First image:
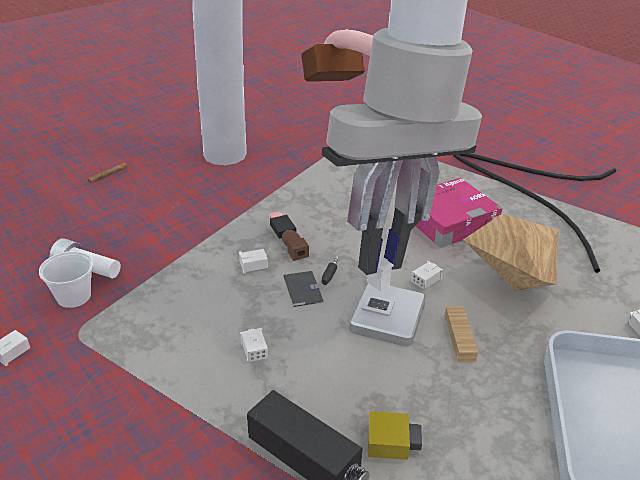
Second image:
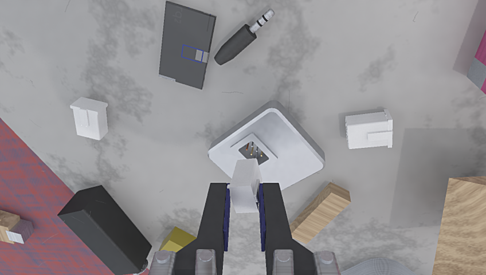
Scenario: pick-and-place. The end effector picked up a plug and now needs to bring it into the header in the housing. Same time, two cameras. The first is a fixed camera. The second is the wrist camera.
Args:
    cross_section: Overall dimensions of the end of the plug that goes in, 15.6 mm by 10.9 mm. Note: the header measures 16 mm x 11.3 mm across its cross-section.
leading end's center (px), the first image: (378,284)
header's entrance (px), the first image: (378,304)
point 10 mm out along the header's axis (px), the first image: (379,294)
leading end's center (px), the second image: (249,170)
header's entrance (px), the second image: (253,154)
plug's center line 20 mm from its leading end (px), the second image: (243,197)
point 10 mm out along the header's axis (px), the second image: (251,165)
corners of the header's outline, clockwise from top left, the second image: (237,149), (251,140), (269,158), (255,167)
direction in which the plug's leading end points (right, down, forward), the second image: [0.16, -0.55, 0.82]
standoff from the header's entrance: 18.2 mm
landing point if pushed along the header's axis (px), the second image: (254,150)
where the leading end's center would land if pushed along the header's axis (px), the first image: (376,301)
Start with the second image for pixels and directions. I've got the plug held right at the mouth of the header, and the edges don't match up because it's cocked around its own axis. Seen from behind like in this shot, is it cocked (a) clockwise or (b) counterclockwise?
a
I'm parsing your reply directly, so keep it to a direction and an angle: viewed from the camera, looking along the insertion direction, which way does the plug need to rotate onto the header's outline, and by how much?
counterclockwise 28.8°
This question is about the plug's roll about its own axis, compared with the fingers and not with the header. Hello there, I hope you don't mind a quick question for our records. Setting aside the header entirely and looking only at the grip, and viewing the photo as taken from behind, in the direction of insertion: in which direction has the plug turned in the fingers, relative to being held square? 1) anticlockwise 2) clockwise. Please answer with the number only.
1
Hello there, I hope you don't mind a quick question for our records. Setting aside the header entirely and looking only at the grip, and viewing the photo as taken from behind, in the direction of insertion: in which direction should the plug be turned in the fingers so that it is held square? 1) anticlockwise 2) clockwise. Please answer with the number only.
2
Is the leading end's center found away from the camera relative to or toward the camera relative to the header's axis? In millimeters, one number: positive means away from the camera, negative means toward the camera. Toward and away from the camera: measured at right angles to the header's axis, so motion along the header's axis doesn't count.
-3.1
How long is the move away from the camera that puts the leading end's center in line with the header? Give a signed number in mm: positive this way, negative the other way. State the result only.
+3.1
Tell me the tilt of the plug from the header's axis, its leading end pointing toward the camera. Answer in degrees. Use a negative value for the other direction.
0.0
